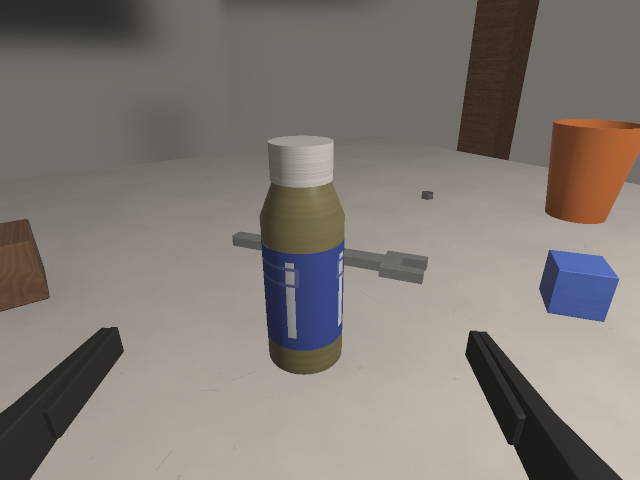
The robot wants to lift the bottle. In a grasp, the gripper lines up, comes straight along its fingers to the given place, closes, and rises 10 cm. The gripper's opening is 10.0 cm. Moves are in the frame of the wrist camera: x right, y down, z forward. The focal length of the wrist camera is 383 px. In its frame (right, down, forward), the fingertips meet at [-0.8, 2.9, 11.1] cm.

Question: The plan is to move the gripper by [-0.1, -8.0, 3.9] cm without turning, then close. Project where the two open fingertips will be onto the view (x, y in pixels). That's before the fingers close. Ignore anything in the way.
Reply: [170, 109] and [425, 108]

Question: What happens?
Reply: The fingers miss it, and close on air.

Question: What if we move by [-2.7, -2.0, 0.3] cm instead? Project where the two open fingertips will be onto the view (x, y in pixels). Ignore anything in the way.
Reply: [35, 270] and [369, 272]

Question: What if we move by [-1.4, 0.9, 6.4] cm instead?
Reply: [163, 323] and [382, 325]

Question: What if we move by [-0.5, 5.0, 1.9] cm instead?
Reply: [135, 468] and [428, 473]
